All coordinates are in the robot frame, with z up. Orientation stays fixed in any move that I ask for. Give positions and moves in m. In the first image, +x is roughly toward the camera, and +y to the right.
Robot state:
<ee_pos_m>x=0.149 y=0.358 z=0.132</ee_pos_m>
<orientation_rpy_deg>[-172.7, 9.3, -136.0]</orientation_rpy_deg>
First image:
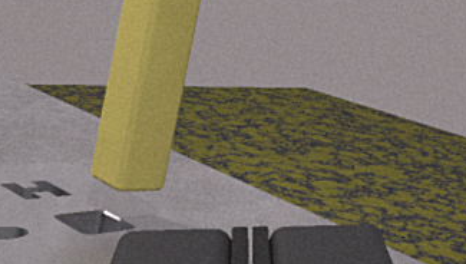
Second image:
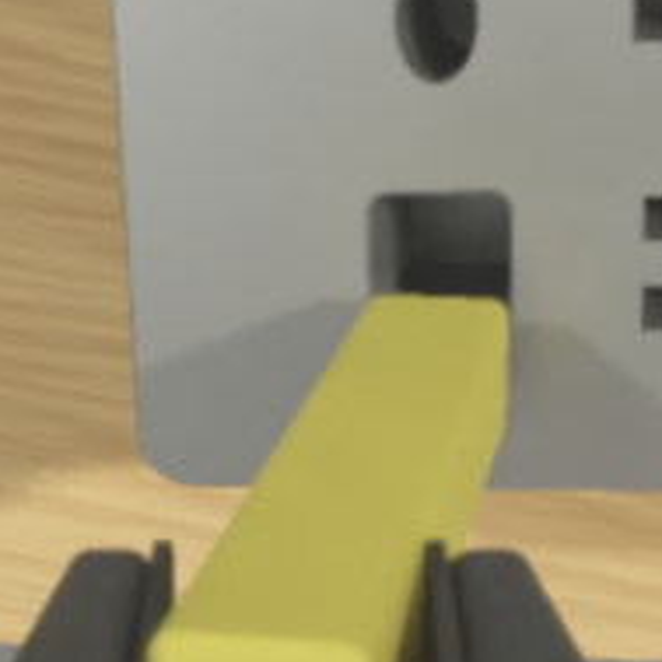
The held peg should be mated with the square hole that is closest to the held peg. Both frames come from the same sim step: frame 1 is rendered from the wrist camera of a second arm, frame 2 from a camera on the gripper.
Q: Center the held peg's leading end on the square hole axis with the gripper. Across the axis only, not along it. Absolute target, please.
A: x=0.155 y=0.353 z=0.132

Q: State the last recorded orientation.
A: [-172.7, 9.3, -136.0]
